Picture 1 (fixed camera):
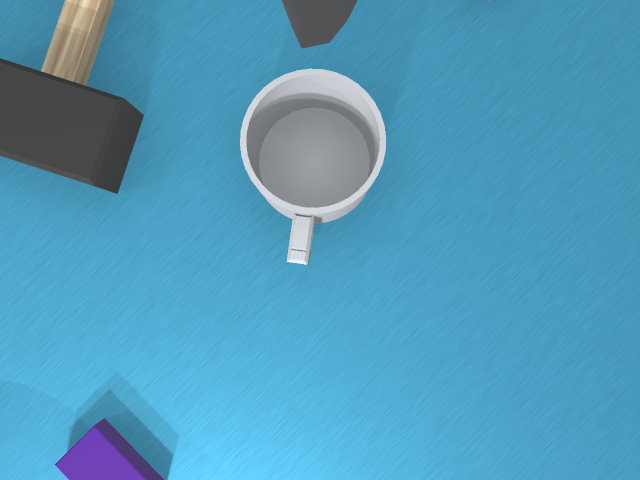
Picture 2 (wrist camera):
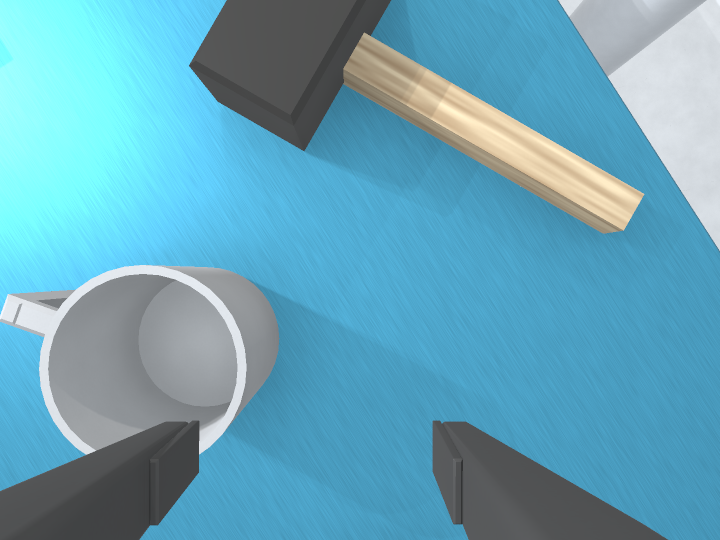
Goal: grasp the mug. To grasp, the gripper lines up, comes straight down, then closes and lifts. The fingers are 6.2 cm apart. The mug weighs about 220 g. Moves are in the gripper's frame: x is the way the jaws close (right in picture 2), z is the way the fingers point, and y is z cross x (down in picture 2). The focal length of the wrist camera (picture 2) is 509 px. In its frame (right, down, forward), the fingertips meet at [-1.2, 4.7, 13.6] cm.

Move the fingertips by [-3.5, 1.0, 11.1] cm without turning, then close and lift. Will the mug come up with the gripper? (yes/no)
yes

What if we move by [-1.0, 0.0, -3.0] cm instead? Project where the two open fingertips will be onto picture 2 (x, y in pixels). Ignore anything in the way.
[104, 496] and [404, 495]

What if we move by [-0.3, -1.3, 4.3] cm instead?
[228, 366] and [405, 366]
